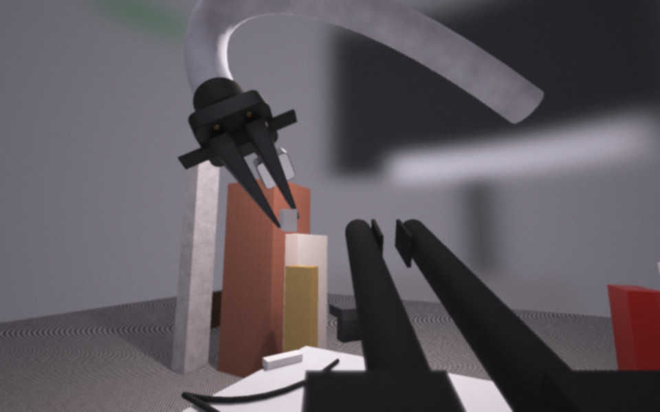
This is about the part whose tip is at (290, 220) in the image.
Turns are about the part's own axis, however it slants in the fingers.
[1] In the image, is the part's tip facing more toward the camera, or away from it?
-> toward
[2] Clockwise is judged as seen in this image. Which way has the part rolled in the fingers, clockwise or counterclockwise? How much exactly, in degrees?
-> 29 degrees clockwise
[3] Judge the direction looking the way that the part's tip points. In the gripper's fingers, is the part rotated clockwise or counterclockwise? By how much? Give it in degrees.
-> 29 degrees counterclockwise
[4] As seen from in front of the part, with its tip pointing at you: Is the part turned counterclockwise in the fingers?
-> no
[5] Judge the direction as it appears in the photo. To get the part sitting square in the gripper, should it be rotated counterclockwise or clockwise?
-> counterclockwise
